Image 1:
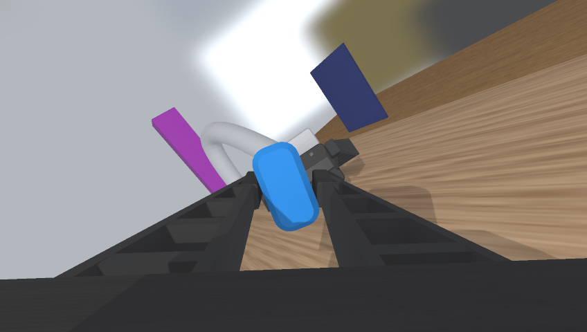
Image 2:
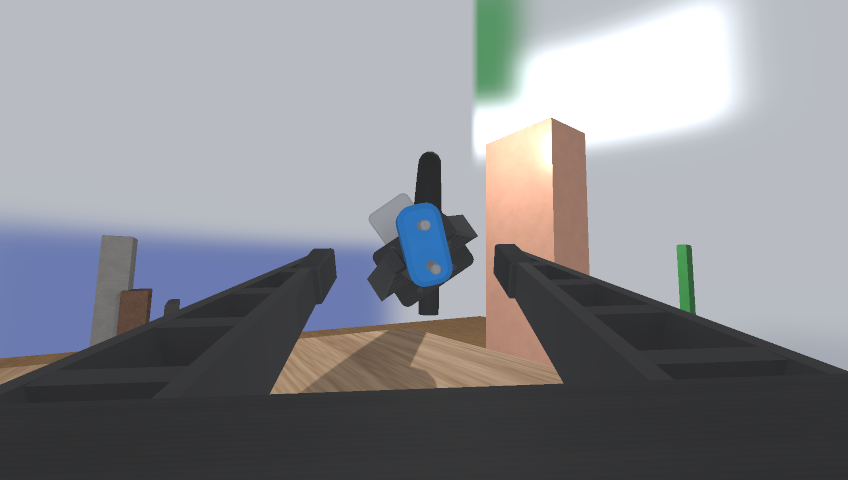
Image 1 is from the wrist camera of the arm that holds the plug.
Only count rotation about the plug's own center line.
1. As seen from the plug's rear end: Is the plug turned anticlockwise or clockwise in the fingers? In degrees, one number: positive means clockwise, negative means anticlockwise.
-20.2
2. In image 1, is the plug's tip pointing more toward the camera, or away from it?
Away
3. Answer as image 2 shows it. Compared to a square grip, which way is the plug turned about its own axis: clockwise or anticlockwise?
Clockwise
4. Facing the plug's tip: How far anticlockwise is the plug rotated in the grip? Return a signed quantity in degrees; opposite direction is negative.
-20.2
